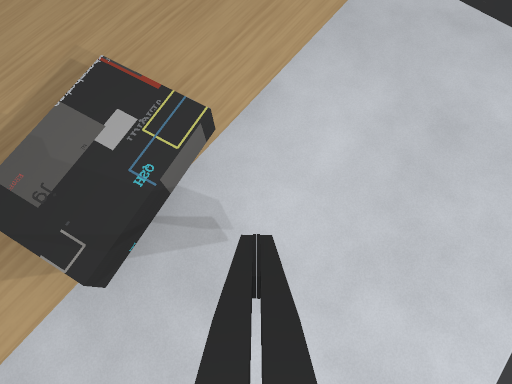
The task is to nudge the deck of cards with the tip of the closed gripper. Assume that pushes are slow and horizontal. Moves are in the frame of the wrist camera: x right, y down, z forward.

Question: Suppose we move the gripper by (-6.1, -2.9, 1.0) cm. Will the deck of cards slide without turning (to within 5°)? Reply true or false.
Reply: true

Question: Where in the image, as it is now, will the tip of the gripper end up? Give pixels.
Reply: (124, 178)

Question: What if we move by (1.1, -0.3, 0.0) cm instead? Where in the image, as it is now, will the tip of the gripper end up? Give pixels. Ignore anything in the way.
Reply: (281, 237)
